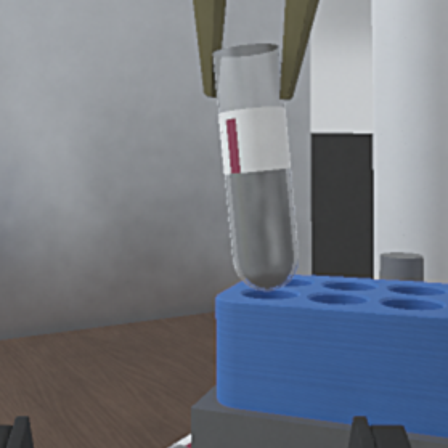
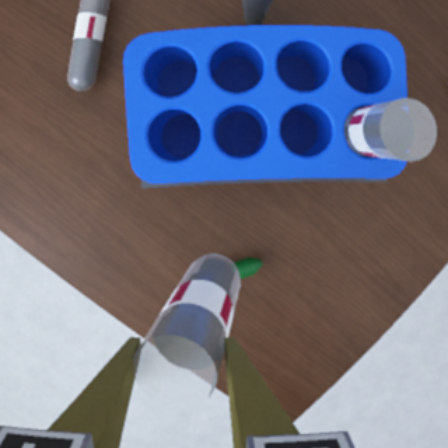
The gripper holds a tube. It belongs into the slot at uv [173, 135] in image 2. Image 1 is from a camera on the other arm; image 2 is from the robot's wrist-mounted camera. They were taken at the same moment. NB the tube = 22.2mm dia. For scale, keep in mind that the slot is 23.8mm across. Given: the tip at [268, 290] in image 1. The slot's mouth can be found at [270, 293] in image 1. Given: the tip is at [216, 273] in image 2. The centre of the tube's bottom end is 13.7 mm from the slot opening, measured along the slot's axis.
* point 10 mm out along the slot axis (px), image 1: [270, 270]
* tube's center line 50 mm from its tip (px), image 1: [254, 142]
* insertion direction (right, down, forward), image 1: [0.01, 1.00, 0.06]
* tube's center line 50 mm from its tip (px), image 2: [195, 322]
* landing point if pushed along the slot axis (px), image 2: [217, 263]
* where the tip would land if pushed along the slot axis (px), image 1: [269, 330]
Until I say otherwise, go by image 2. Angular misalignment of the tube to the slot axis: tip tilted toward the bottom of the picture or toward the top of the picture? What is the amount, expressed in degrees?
up, 1 degree
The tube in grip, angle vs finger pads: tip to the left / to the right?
right
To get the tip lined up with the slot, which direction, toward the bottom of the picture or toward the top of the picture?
up
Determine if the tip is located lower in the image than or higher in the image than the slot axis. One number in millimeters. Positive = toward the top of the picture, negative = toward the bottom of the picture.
-58.6
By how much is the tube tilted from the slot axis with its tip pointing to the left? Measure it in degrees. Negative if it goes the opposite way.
-5
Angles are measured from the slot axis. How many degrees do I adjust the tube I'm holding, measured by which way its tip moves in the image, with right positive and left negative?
-5°
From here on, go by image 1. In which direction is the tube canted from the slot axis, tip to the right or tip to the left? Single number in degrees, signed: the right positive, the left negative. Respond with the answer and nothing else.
5
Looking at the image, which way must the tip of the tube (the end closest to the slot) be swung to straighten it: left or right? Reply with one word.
left
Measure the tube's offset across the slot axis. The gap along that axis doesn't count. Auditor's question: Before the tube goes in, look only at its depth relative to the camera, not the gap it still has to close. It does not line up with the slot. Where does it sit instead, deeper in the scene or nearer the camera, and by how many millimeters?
Nearer the camera, 61.8 mm
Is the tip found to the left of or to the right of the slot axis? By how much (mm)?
left, 0.5 mm
